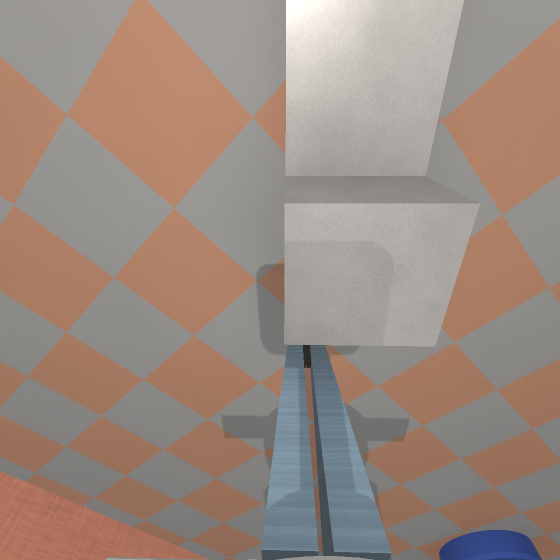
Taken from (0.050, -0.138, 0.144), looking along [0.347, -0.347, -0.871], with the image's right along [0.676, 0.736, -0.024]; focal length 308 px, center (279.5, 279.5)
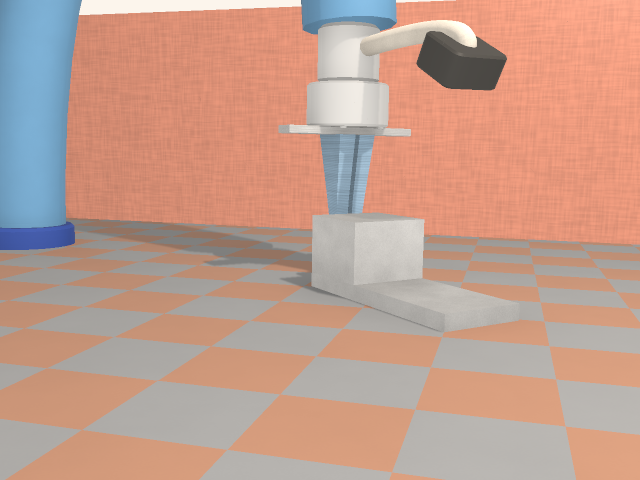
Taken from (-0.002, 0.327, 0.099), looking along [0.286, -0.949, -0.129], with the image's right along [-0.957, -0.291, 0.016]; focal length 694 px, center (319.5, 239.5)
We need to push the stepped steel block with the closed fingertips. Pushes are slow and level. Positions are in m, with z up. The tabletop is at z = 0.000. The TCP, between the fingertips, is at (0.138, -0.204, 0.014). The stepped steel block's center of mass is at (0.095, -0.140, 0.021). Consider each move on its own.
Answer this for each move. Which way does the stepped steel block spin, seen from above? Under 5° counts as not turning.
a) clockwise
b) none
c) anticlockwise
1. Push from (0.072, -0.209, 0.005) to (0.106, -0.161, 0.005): c
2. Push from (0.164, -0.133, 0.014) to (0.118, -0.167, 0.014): a
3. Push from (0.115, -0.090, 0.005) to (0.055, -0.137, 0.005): c
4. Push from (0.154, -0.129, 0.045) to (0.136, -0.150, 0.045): a
